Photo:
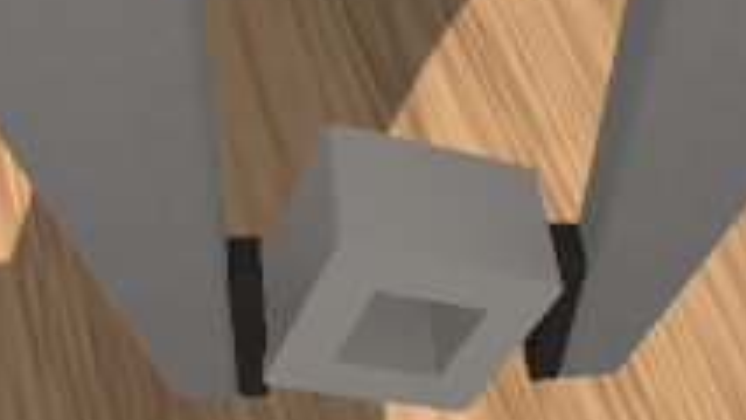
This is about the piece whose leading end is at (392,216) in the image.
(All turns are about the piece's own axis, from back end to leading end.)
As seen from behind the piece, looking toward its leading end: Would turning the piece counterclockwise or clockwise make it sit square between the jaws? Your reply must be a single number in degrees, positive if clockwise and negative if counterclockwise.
-20
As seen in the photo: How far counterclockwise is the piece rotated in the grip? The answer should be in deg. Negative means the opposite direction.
-20
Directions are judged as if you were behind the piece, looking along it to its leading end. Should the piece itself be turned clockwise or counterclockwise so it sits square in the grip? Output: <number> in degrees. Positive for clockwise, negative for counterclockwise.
-20
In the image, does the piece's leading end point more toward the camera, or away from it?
away
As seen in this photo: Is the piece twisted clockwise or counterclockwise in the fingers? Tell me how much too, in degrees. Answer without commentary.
20° clockwise
